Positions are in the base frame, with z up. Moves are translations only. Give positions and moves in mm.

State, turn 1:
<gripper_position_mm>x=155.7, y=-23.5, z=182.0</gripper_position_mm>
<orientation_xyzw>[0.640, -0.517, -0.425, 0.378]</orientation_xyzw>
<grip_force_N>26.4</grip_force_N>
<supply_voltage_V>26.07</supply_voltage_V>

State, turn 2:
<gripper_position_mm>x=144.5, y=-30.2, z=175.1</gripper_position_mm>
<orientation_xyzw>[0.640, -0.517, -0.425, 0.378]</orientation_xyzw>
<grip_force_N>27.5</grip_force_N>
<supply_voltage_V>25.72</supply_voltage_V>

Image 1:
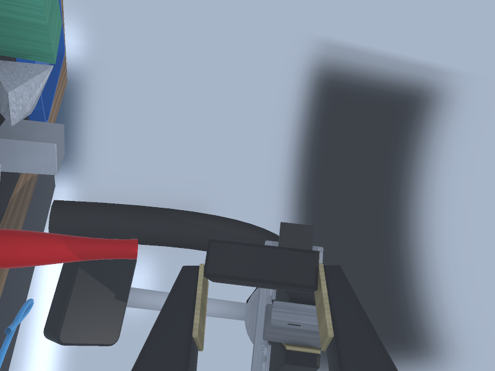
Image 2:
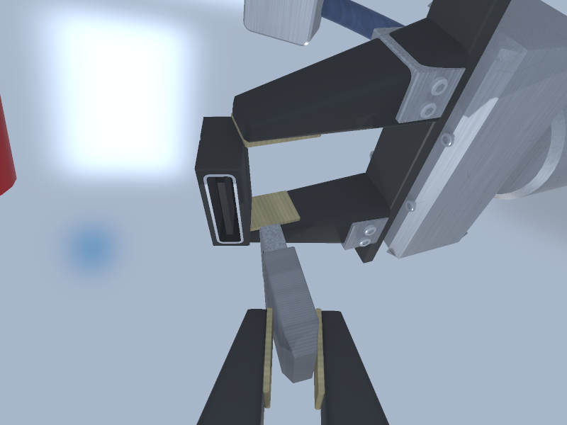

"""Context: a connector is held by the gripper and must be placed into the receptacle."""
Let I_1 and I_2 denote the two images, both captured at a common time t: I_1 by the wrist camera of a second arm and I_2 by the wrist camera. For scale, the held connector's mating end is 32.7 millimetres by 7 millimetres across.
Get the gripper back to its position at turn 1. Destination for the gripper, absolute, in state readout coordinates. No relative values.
x=155.7, y=-23.5, z=182.0
